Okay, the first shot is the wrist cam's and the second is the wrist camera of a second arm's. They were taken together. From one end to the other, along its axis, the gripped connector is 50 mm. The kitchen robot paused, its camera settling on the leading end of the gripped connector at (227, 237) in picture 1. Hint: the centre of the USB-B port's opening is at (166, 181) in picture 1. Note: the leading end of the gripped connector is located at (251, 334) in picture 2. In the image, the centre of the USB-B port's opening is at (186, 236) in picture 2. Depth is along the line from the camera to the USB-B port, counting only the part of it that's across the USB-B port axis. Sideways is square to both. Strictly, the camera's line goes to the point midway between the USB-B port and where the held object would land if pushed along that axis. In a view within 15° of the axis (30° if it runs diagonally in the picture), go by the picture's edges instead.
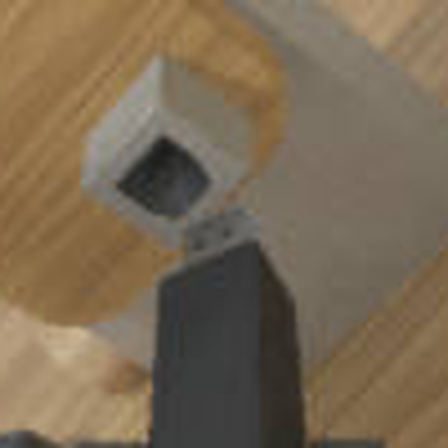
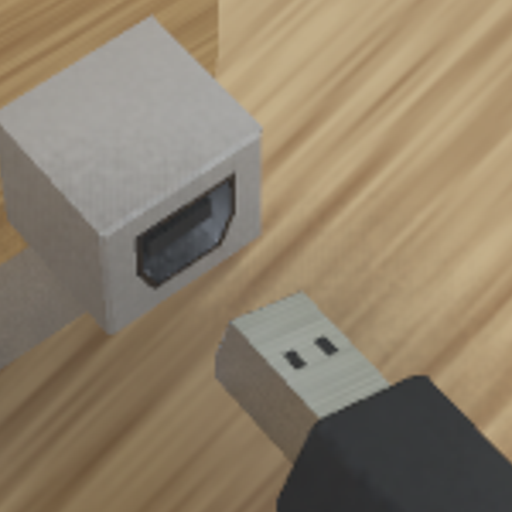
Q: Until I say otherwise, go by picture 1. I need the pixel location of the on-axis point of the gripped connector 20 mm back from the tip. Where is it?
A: (227, 333)
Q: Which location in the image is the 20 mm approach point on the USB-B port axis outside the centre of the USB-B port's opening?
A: (160, 269)
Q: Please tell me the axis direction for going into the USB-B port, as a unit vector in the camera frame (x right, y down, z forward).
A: [-0.01, -0.58, 0.81]
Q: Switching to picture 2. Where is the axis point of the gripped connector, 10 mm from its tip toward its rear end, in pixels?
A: (330, 421)
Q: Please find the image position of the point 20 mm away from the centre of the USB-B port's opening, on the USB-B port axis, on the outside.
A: (350, 412)
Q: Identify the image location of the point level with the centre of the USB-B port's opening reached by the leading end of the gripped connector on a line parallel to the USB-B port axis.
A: (203, 282)
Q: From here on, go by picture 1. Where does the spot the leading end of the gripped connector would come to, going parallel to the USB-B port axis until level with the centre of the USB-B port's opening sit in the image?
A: (226, 210)
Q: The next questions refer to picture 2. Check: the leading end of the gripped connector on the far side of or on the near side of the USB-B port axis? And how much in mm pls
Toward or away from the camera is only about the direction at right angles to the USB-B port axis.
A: 8.5 mm to the far side
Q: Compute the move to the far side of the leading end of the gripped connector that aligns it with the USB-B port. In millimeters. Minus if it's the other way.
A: -8.5
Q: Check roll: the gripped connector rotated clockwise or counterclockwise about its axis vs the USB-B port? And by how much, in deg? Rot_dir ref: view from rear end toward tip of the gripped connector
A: 22° clockwise
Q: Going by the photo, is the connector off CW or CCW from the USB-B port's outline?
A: It's off 22° CW.
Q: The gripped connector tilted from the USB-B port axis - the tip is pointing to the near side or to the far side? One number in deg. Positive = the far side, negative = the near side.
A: 0
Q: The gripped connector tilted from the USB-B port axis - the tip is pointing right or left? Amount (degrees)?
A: 0°
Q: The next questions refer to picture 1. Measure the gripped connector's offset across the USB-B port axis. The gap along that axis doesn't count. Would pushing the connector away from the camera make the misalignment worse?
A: Yes
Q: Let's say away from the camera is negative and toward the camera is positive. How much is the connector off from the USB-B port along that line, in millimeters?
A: -4.0 mm
